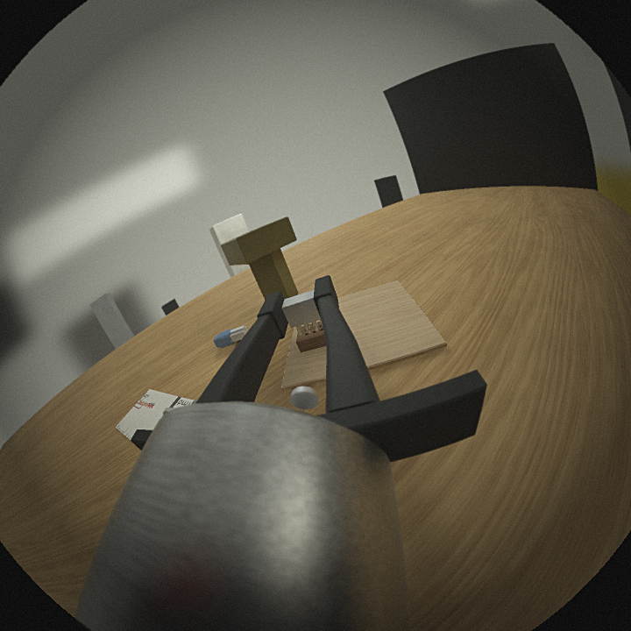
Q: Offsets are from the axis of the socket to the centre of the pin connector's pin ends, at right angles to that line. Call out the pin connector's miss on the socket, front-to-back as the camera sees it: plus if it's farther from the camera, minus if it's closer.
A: -12.0 mm
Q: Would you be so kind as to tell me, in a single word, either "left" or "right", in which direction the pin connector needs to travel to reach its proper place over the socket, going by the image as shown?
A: right
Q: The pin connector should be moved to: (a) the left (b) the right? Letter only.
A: b
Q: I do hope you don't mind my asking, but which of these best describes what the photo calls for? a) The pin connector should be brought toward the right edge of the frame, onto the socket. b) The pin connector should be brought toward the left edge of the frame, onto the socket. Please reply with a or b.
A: a
